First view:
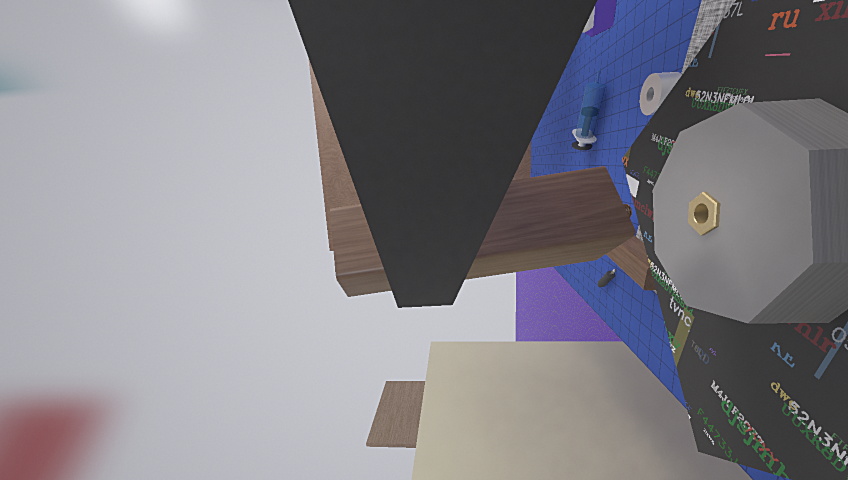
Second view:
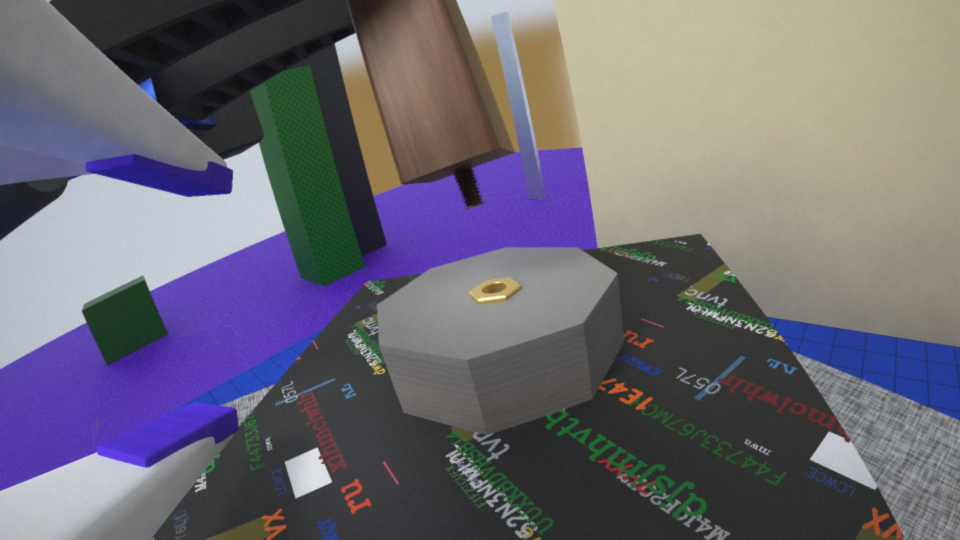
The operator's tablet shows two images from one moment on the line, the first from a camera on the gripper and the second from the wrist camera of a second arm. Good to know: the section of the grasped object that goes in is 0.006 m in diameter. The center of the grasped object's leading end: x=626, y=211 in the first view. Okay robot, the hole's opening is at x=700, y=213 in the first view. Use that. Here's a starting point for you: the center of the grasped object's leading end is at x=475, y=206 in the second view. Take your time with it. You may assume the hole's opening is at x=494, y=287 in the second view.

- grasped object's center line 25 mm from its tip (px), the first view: x=563, y=220
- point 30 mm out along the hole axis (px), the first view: x=613, y=216
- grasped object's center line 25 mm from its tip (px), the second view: x=445, y=119
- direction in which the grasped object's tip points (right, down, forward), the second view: [0.32, 0.94, 0.12]
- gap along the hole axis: 25 mm
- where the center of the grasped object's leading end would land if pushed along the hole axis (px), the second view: x=494, y=290
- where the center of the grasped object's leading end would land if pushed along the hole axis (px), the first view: x=698, y=209
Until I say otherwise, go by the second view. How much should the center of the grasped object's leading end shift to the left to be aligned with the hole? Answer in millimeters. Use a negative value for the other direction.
0
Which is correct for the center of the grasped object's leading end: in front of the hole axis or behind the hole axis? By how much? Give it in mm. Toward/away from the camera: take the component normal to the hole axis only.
2 mm in front
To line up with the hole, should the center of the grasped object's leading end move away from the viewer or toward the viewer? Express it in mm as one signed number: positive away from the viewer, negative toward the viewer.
2
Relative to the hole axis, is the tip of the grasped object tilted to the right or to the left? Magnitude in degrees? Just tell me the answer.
6° right
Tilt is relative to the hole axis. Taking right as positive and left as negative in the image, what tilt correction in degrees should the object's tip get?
-6°
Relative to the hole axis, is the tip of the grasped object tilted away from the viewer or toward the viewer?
toward
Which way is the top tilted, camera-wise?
Away from the camera.
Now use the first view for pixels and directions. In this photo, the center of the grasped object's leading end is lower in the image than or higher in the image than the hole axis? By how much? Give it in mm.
2 mm higher
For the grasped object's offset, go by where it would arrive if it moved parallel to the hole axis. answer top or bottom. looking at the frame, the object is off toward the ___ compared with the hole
top
